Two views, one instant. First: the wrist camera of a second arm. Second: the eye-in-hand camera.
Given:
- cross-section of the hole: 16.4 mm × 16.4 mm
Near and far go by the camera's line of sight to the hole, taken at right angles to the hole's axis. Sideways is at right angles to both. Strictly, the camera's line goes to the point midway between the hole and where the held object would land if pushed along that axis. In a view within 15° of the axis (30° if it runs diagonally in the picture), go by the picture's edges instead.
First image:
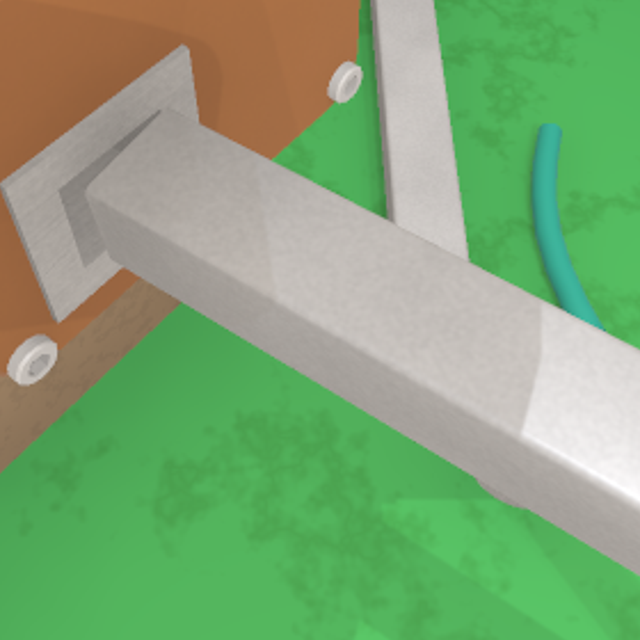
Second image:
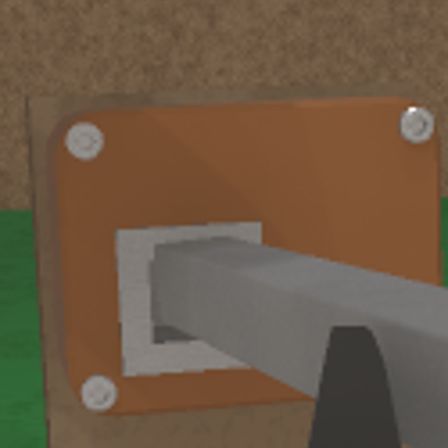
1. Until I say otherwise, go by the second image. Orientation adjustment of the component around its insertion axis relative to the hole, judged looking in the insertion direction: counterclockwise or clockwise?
clockwise
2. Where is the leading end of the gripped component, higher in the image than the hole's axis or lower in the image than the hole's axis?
Higher
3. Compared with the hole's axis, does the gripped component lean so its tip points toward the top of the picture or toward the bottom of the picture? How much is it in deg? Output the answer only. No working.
2° down
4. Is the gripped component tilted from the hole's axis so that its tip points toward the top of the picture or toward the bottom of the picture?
Down
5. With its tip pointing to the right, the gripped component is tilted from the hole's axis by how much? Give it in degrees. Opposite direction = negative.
-5
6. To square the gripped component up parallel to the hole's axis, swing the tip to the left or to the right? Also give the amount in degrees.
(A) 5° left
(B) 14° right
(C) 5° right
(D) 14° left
C
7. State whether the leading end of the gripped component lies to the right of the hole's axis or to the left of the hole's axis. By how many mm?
0.2 mm left
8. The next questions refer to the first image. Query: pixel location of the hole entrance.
(121, 190)
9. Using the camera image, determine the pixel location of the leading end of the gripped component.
(140, 185)
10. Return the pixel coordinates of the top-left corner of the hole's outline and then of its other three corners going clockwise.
(58, 189), (160, 108), (175, 190), (84, 268)
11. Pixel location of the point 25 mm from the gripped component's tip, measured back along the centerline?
(311, 280)
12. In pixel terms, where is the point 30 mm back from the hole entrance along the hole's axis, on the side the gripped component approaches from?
(304, 321)
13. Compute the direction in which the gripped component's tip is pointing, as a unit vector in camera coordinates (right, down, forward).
[-0.83, -0.42, 0.35]
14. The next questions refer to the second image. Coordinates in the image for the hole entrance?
(192, 299)
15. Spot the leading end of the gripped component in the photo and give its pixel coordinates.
(195, 279)
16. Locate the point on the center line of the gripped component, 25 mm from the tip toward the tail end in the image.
(232, 292)
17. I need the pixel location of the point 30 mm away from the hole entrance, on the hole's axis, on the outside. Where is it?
(222, 323)
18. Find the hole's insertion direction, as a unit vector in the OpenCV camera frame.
[-0.20, -0.16, 0.97]
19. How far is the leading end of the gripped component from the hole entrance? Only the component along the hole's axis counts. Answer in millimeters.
4.2 mm
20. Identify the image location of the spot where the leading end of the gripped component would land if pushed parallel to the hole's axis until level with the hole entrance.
(191, 276)
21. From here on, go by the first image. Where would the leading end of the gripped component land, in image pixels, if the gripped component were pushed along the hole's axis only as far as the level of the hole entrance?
(115, 168)
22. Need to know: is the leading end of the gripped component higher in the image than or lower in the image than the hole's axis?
Higher
